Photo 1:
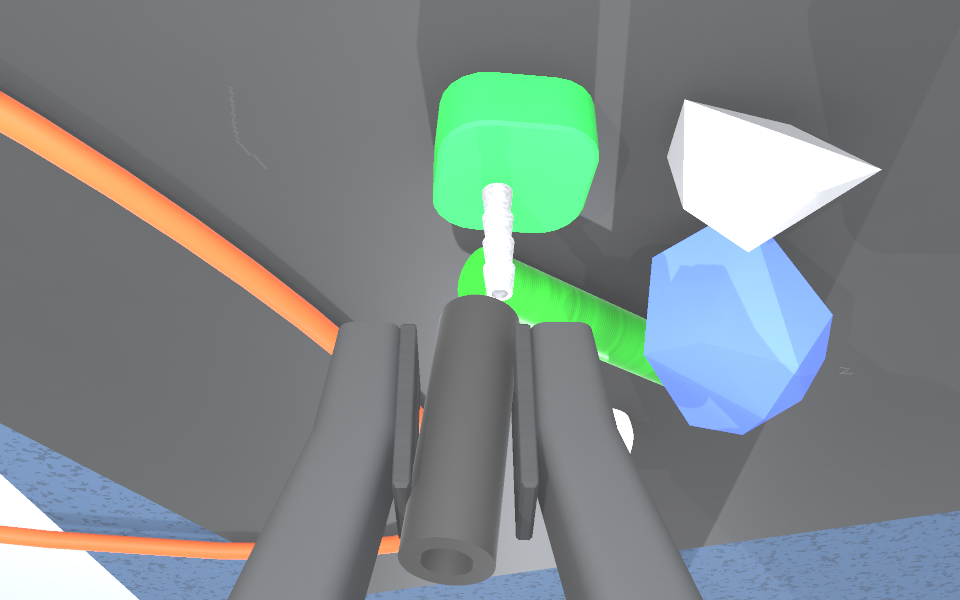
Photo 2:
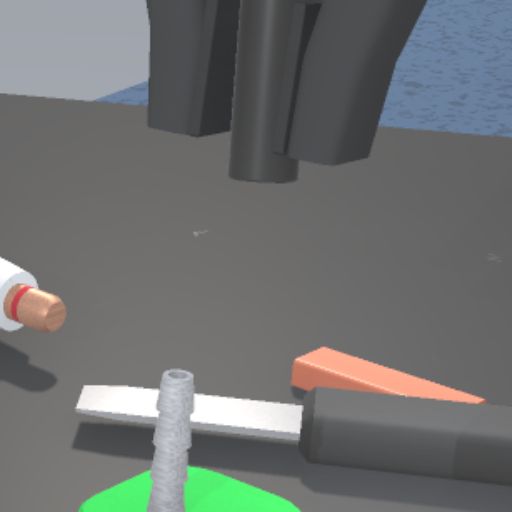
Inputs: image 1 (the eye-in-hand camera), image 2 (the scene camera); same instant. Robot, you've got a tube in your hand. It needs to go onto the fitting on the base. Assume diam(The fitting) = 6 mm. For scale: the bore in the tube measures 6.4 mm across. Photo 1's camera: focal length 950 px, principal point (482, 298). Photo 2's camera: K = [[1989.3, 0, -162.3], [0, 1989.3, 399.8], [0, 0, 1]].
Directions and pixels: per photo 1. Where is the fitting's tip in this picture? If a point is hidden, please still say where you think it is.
(499, 293)

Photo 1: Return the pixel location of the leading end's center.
(480, 320)

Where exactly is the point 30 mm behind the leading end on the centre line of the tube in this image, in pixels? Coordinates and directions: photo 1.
(454, 507)

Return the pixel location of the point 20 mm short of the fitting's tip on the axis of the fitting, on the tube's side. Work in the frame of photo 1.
(501, 392)

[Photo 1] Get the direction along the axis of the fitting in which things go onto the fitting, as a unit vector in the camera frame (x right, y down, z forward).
[-0.01, -0.83, 0.55]

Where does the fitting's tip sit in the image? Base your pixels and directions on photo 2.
(178, 375)

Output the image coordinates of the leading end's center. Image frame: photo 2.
(262, 179)

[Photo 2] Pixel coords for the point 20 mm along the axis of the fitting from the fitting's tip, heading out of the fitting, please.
(189, 251)

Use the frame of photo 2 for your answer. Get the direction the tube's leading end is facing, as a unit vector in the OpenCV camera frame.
[-0.04, 0.98, 0.20]

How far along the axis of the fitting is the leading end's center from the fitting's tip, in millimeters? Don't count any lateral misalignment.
24 mm

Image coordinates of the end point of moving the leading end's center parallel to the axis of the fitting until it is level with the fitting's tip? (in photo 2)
(248, 319)

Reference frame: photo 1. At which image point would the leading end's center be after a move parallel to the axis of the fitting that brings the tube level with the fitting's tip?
(478, 189)

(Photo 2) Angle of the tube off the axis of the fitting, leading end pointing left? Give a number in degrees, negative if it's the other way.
-1

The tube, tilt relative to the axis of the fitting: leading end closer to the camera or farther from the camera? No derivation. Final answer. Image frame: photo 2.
Closer

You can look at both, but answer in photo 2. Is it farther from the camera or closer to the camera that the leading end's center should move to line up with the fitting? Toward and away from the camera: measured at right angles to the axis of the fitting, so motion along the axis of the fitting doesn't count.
Closer

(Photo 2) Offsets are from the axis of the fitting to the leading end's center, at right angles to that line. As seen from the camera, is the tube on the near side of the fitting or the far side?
far

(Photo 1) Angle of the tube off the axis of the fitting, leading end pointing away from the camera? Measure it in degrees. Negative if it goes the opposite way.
10

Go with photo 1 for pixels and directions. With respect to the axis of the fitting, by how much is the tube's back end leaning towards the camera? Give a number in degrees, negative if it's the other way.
10
